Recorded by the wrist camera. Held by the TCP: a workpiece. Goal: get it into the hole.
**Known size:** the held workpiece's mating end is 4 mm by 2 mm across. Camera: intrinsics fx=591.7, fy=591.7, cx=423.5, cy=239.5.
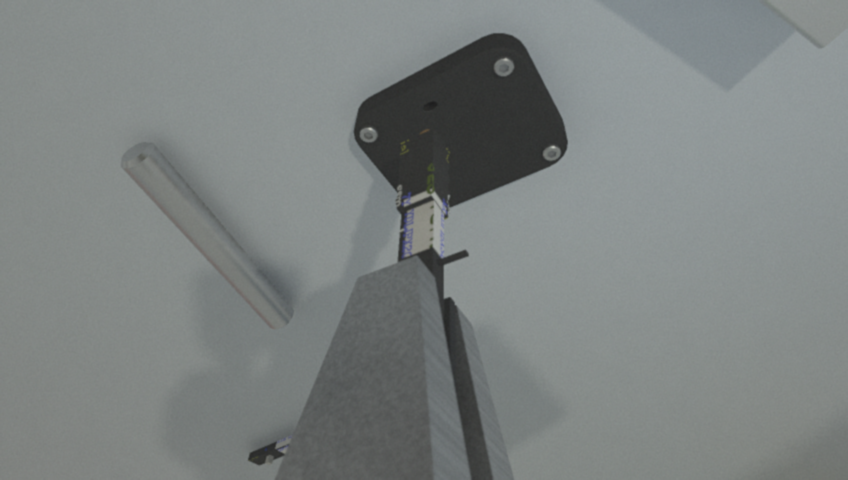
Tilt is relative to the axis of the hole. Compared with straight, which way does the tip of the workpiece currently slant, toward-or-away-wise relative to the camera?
Away from the camera
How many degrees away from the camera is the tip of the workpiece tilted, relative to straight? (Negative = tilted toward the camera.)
2°
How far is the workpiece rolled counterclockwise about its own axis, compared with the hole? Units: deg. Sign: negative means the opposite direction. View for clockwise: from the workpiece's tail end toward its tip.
-2
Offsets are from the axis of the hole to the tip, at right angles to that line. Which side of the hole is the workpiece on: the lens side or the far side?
the far side
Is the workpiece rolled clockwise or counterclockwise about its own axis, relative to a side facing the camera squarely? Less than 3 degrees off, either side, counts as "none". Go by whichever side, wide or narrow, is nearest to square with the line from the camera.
Counterclockwise
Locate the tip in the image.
(425, 133)
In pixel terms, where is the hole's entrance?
(430, 106)
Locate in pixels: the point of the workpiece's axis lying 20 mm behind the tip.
(423, 182)
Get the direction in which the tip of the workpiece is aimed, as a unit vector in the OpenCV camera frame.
[0.03, -0.70, 0.72]
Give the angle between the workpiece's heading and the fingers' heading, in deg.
0
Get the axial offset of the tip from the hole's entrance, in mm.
10.4
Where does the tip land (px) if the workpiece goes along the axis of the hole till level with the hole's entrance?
(427, 110)
